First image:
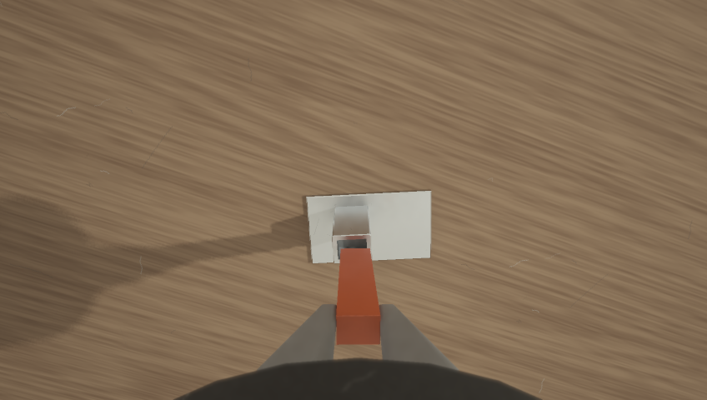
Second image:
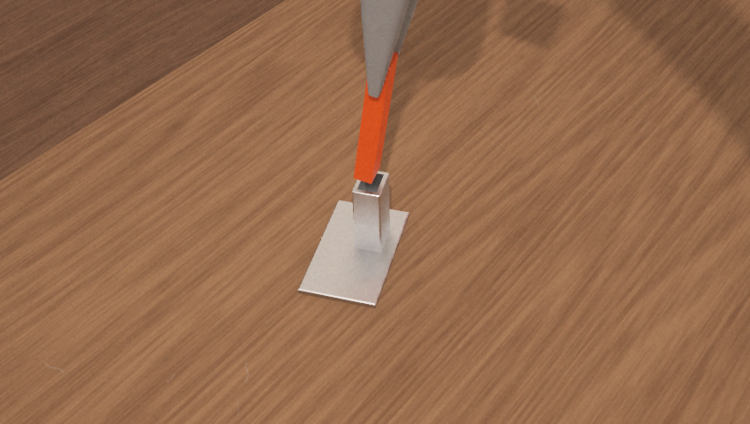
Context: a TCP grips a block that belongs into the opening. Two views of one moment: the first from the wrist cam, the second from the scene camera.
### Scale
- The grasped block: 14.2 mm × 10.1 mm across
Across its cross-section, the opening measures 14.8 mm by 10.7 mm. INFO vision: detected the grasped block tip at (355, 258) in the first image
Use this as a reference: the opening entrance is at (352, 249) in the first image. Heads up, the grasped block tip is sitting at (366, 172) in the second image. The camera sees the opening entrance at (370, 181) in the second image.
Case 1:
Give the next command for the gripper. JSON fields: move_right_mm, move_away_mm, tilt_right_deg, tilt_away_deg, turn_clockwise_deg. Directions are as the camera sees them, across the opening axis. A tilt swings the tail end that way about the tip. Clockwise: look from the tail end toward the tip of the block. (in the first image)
{"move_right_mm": -1.5, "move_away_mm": -1.4, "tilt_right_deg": 0, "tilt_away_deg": 8, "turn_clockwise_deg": -3}
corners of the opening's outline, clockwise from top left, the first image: (336, 240), (366, 238), (367, 258), (338, 259)
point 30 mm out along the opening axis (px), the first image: (352, 278)
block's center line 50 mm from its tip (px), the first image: (357, 298)
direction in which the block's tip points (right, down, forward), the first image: [-0.02, -0.18, 0.98]
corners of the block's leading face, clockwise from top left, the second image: (362, 161), (380, 167), (371, 184), (353, 178)
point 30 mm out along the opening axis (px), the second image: (369, 138)
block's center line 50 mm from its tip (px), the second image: (377, 100)
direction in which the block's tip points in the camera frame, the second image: [-0.11, 0.69, 0.72]
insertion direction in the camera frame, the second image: [0.03, 0.73, 0.68]
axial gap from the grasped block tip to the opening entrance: 7.4 mm
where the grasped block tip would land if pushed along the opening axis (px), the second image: (367, 183)
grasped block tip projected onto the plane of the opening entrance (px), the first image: (355, 251)
